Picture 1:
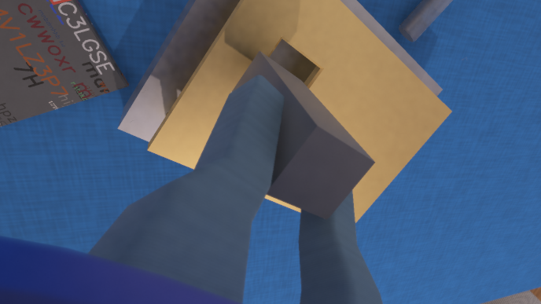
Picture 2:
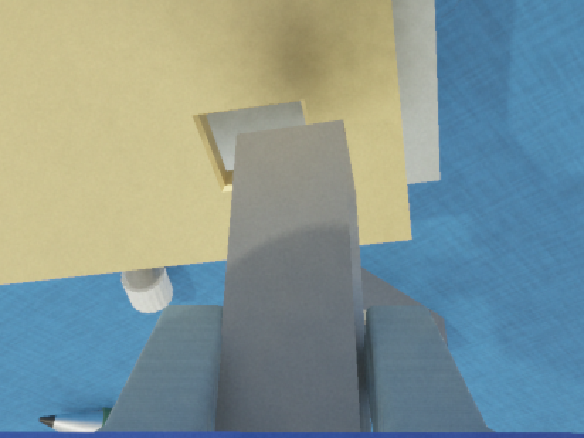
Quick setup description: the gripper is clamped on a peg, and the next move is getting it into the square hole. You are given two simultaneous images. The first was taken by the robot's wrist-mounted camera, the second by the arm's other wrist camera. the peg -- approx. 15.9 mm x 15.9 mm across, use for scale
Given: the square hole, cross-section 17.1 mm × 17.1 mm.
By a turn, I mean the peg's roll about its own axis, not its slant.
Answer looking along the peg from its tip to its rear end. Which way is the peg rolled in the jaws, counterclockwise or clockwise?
clockwise

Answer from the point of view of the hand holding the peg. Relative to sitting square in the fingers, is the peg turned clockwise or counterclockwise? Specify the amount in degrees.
11° counterclockwise

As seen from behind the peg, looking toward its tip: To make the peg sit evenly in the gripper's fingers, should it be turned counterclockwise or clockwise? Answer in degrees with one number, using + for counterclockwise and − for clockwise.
-11
